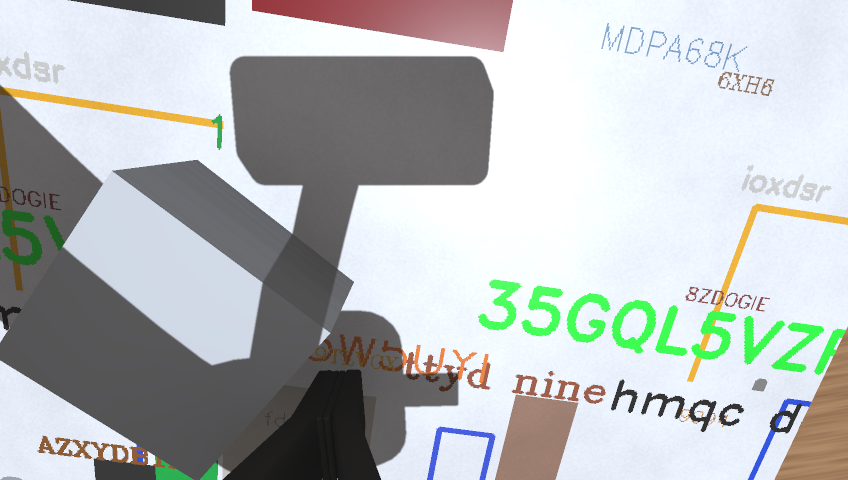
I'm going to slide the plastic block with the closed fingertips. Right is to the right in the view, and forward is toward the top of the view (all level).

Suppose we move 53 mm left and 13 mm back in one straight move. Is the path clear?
No.

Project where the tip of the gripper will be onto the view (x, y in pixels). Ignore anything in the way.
[167, 435]

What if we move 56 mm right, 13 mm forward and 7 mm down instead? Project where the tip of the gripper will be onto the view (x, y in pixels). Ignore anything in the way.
[530, 348]
